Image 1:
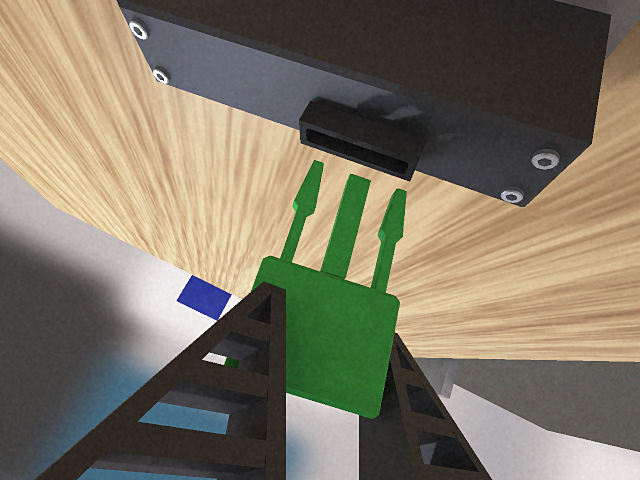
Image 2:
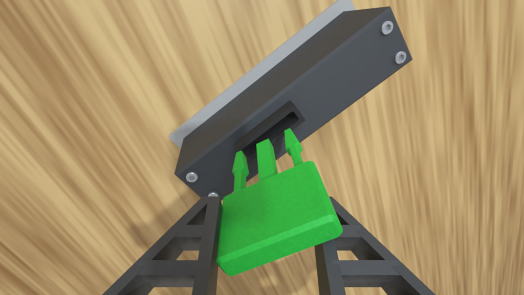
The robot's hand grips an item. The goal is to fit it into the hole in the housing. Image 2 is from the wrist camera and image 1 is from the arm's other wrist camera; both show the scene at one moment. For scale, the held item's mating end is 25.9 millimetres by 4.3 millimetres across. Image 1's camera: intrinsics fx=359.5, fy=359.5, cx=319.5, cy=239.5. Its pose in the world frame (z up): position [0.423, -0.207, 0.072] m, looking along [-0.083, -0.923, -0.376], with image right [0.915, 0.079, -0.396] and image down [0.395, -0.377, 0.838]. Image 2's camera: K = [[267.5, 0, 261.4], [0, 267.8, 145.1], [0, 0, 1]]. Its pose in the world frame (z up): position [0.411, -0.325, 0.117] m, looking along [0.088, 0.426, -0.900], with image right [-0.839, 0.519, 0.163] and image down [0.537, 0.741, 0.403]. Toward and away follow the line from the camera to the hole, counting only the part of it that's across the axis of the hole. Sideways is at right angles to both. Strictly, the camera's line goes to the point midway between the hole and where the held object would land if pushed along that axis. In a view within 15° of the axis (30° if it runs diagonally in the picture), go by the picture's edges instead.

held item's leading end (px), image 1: [358, 180]
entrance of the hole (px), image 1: [355, 151]
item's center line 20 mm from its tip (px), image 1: [338, 254]
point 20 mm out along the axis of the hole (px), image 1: [323, 217]
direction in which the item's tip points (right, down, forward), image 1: [0.27, -0.88, 0.39]
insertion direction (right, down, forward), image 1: [0.40, -0.84, 0.38]
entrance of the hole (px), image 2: [270, 135]
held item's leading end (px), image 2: [264, 145]
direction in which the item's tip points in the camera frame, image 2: [-0.05, -0.48, 0.88]
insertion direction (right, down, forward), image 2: [-0.16, -0.40, 0.90]
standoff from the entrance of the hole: 6.8 mm
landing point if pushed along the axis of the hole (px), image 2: [261, 138]
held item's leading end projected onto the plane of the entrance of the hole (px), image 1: [368, 158]

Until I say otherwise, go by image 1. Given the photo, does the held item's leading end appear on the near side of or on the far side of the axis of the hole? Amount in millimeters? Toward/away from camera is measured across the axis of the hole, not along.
0.4 mm to the far side

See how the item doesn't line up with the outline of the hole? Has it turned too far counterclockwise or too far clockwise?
clockwise

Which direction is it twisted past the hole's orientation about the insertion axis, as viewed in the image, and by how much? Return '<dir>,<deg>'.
clockwise,10

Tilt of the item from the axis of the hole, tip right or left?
left

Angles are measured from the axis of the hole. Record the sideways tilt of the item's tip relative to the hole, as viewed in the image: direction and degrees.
Left, 8°

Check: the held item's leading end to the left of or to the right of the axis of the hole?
right

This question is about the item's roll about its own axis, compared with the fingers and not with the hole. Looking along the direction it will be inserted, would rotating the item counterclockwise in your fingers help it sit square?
No

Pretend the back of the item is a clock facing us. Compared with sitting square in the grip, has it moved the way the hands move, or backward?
It has moved backward, 26°.

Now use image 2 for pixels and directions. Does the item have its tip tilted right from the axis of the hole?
yes

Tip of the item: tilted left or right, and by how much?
Right by 8°
